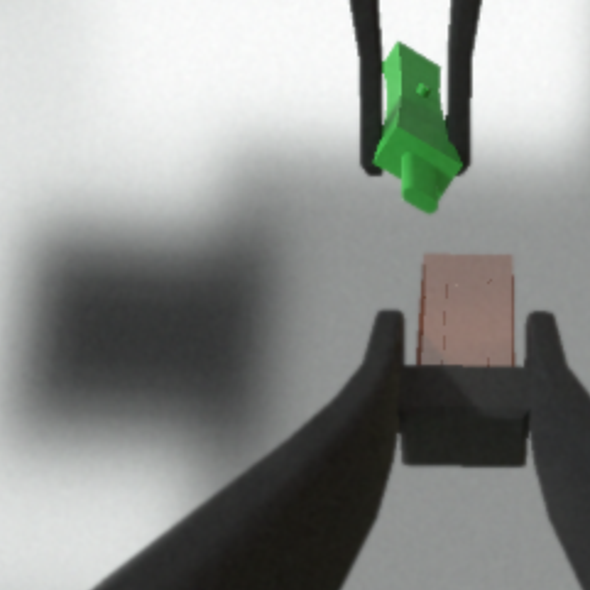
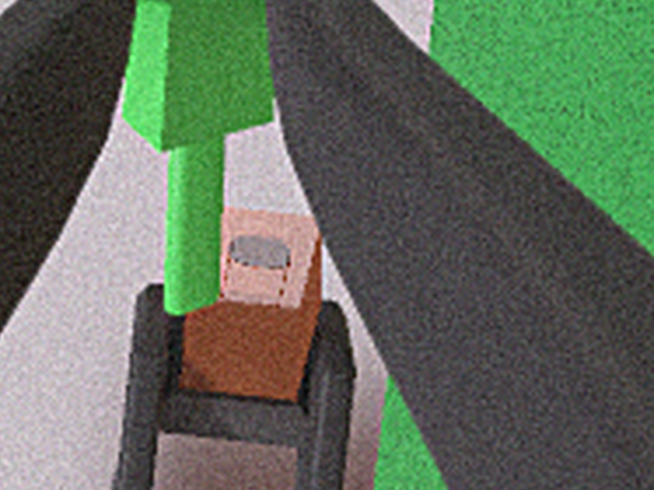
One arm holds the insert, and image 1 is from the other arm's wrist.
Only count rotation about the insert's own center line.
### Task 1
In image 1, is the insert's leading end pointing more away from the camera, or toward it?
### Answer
Toward

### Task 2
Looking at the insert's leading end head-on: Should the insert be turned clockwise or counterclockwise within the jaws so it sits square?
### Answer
Counterclockwise

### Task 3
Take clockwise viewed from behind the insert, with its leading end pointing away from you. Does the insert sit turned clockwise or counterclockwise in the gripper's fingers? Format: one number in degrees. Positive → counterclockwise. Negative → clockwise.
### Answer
32
